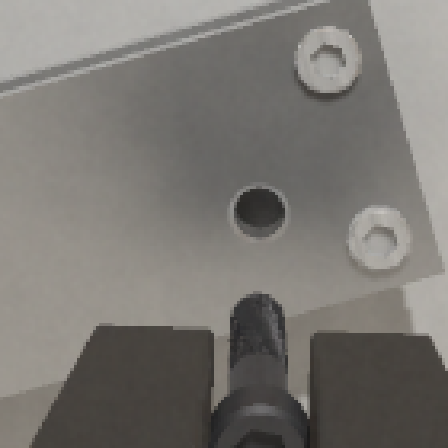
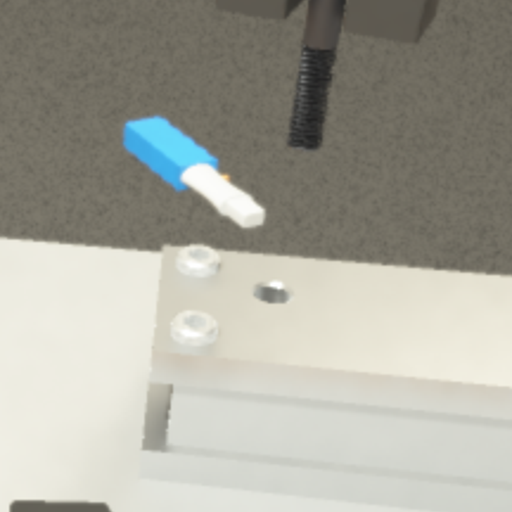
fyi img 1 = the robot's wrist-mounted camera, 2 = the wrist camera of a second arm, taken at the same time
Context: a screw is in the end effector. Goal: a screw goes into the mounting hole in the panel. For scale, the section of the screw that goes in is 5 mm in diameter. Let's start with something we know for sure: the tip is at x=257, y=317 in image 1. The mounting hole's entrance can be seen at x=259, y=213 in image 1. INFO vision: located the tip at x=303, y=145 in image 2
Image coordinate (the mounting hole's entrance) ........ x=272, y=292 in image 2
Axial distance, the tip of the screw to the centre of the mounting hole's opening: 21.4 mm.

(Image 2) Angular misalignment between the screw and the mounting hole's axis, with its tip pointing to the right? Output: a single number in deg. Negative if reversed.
0
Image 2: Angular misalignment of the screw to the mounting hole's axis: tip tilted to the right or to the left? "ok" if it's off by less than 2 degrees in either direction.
ok
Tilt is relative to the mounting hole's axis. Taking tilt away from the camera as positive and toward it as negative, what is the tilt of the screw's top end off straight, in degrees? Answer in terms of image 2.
+5°
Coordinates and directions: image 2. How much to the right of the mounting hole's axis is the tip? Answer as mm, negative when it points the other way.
0.9
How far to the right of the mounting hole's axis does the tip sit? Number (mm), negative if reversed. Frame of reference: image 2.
0.9
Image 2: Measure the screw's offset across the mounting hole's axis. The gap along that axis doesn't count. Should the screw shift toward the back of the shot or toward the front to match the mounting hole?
Toward the front
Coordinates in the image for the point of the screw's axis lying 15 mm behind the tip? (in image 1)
x=258, y=382
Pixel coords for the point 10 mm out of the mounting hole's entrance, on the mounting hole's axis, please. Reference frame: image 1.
x=258, y=235
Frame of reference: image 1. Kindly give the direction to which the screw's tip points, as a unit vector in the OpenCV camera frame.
[-0.01, -0.28, 0.96]
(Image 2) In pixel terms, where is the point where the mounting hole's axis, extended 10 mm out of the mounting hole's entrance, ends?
x=282, y=232
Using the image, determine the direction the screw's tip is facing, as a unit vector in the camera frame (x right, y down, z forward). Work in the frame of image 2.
[-0.03, 0.87, 0.50]
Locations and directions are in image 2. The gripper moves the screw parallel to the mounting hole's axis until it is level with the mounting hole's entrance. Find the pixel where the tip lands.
x=281, y=276
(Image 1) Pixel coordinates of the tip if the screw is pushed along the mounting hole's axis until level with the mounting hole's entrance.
x=259, y=262
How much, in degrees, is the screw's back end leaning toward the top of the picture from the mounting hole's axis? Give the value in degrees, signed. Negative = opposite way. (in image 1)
-5
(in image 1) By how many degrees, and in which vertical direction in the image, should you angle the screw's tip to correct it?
5° down
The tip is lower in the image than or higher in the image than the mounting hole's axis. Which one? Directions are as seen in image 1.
Lower
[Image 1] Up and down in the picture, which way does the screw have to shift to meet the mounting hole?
Up
